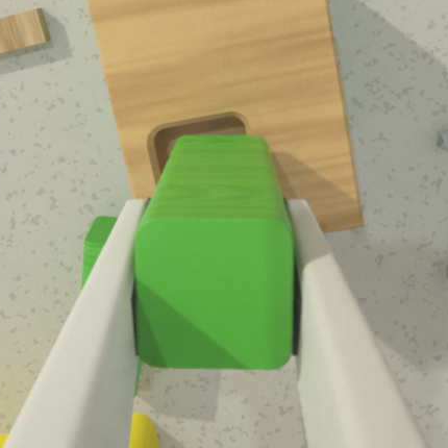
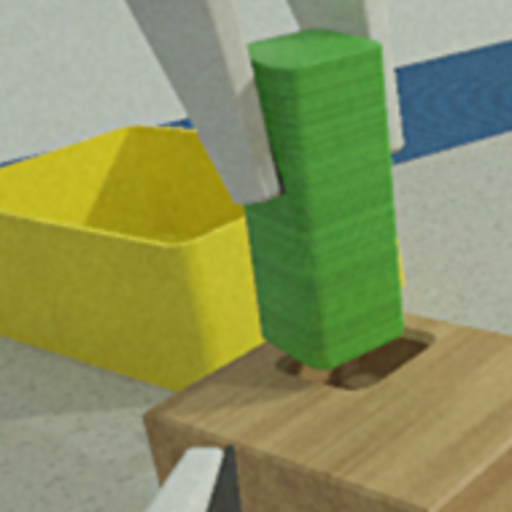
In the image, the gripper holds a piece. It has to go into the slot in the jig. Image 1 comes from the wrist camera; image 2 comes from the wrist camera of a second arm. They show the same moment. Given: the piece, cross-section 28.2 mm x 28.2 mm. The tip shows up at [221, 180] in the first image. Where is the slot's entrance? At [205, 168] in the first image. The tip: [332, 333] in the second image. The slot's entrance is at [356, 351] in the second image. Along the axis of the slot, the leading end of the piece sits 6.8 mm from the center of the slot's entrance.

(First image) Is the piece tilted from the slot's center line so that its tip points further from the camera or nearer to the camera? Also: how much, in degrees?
5° further
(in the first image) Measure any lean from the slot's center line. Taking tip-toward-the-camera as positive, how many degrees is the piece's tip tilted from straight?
-5 degrees
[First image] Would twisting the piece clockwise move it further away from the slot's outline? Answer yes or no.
Yes
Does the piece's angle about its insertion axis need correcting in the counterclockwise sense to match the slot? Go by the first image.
Yes.
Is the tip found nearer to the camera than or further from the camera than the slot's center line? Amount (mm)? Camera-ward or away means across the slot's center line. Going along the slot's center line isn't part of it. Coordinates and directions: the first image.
1 mm further
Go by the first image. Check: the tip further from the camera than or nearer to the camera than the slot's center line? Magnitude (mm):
1 mm further
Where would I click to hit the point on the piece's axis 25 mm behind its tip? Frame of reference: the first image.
[219, 207]
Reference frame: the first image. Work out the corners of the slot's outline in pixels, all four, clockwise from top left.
[150, 132], [243, 115], [259, 203], [169, 219]
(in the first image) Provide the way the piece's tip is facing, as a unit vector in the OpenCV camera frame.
[0.03, -0.10, 0.99]
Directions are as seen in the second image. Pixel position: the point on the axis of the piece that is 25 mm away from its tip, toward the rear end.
[323, 244]
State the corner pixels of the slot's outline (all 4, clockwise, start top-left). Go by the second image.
[275, 365], [352, 318], [435, 337], [360, 389]
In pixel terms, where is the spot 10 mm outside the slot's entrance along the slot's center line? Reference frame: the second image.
[350, 316]
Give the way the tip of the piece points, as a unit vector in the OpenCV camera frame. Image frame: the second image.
[0.05, 0.92, 0.39]
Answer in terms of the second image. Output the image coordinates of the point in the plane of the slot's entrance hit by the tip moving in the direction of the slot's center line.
[337, 357]
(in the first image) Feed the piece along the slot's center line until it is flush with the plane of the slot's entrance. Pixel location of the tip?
[221, 172]
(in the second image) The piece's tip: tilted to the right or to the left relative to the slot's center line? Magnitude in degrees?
3° left
